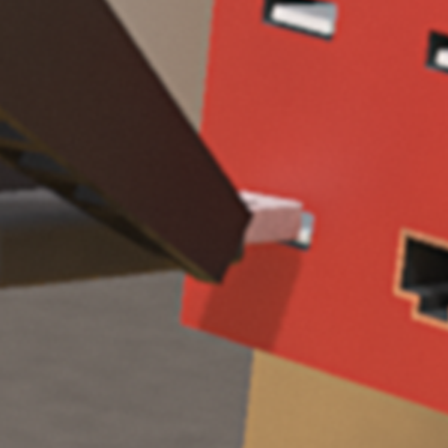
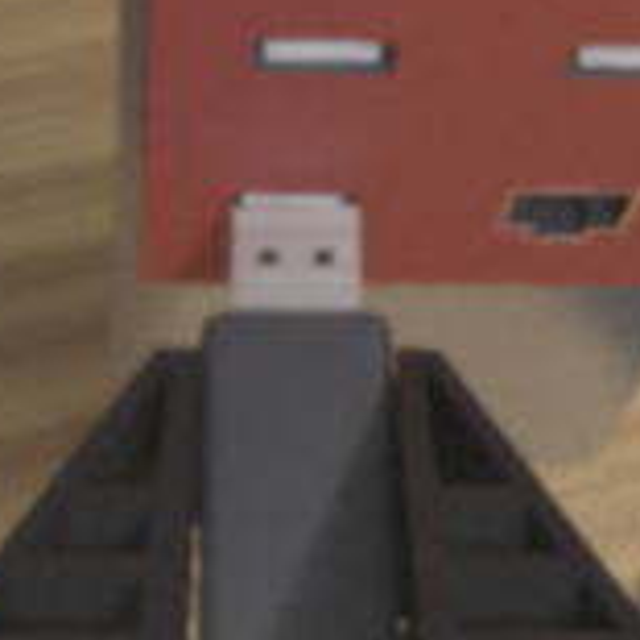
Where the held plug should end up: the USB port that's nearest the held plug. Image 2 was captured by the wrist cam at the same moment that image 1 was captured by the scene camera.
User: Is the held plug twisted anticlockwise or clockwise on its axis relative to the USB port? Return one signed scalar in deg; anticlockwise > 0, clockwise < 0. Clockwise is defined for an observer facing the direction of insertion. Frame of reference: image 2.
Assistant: 5.5
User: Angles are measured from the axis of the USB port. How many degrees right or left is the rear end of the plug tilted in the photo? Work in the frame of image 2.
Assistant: 2.2° left.
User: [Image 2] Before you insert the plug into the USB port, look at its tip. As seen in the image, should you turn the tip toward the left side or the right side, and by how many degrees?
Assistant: The left side, 2.2 degrees
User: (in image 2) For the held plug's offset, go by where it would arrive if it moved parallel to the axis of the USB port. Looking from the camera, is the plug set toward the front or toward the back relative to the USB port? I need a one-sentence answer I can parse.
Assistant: It is set toward the front.
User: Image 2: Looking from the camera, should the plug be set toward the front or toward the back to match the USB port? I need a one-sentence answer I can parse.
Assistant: It should be set toward the back.
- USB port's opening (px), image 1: (275, 222)
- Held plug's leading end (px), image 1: (268, 214)
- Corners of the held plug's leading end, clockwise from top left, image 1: (236, 190), (303, 203), (302, 239), (235, 226)
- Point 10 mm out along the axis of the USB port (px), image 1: (220, 228)
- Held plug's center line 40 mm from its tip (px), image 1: (28, 238)
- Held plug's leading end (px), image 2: (295, 215)
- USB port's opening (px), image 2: (293, 208)
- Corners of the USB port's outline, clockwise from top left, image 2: (231, 196), (359, 197), (353, 221), (228, 220)
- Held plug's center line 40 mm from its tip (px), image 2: (298, 623)
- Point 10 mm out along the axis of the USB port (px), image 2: (298, 301)
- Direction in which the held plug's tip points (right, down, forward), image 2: [-0.03, -0.89, 0.46]
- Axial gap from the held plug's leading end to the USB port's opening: 1.4 mm
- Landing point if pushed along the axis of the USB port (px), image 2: (294, 203)
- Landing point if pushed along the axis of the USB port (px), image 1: (276, 214)
